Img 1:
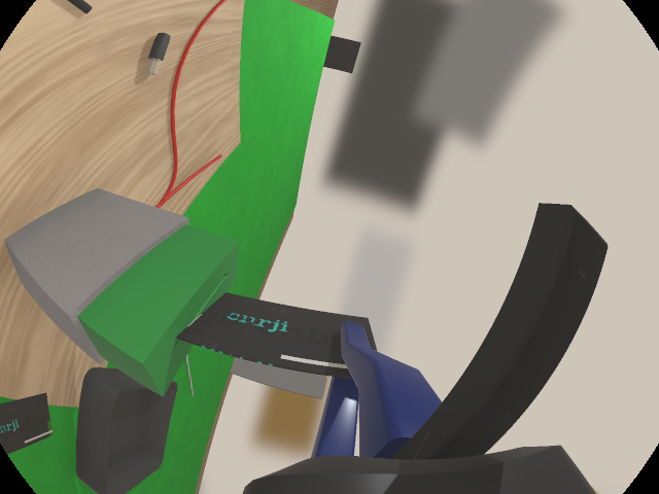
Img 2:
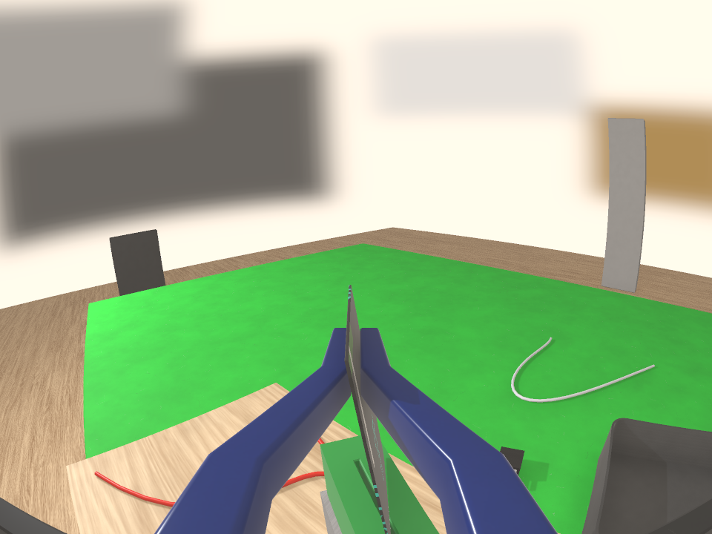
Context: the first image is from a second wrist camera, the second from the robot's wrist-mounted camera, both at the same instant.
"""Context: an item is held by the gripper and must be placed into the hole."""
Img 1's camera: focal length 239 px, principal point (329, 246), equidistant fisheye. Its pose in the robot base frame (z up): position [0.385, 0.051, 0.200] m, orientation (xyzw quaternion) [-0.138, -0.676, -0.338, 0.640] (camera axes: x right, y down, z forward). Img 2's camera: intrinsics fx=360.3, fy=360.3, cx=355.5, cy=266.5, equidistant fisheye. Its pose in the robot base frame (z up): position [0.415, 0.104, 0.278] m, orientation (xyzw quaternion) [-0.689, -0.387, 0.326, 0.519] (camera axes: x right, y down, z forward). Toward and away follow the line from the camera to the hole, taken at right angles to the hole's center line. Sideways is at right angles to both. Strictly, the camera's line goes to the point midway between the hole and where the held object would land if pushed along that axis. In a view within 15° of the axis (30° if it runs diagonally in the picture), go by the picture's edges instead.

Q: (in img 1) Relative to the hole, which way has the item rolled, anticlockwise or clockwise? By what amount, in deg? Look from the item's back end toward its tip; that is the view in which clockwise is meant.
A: Clockwise, 18 degrees

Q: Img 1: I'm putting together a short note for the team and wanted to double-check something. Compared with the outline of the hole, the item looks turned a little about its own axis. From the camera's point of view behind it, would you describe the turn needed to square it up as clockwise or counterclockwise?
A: Counterclockwise

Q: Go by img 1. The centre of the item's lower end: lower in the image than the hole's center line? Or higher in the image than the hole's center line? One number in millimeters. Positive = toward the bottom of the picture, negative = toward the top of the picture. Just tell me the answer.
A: 3

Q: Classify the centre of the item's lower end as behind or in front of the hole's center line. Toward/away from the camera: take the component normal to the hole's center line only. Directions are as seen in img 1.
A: Behind

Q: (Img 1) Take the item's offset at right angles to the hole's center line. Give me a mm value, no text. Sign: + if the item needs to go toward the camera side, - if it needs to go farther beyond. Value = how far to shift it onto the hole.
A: 3

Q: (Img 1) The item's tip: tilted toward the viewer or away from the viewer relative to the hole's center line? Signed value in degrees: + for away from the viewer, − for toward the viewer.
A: 5

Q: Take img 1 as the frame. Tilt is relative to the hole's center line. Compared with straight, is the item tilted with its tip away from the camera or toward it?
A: It's tilted with its tip away from the camera.

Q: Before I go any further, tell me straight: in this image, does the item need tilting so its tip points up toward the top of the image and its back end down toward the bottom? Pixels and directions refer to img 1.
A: Yes

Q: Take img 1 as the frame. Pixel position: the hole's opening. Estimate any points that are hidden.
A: (203, 305)

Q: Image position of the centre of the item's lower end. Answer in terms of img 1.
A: (204, 311)

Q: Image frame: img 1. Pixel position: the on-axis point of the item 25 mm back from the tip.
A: (249, 323)

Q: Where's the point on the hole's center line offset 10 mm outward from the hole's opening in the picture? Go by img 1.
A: (221, 312)

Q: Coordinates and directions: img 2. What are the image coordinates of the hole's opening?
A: (377, 501)

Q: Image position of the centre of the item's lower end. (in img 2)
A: (386, 499)

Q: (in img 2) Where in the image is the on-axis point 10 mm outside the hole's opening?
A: (377, 487)

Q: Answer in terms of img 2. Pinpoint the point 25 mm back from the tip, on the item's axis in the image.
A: (378, 460)

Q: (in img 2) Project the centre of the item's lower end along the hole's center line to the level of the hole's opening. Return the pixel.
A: (386, 499)

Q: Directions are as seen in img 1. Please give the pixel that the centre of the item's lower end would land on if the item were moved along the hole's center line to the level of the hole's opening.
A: (203, 310)
